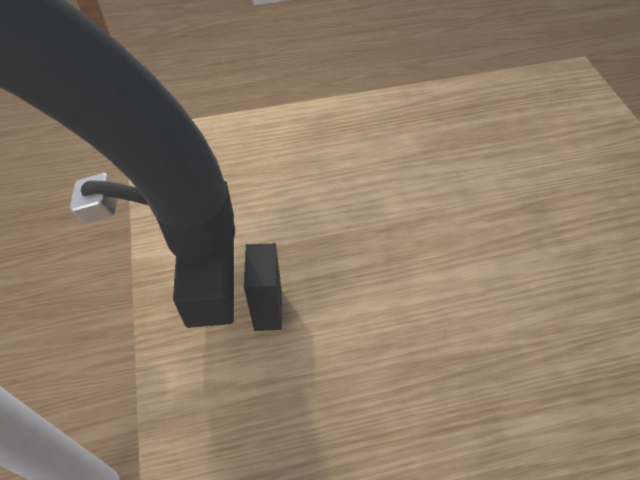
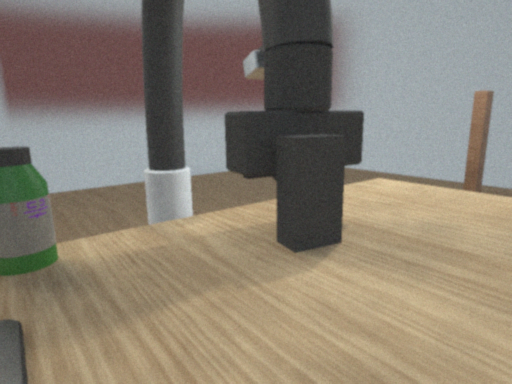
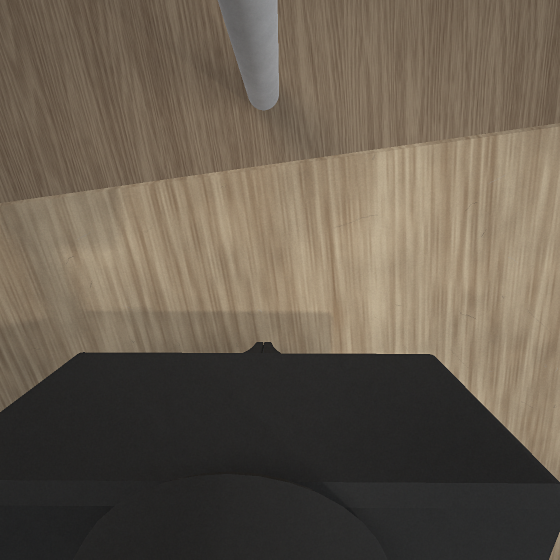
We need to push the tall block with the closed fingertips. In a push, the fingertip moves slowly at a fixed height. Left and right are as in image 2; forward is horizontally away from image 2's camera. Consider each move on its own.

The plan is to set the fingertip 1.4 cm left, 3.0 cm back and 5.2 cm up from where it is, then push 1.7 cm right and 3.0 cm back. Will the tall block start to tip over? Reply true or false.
true

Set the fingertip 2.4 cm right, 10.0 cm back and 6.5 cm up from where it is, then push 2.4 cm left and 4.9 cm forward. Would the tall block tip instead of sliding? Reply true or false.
true

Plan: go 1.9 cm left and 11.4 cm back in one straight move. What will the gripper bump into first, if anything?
The tall block

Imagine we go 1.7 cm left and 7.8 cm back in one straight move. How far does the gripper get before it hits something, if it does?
About 1.9 cm

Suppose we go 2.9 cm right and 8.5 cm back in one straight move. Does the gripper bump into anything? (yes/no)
yes
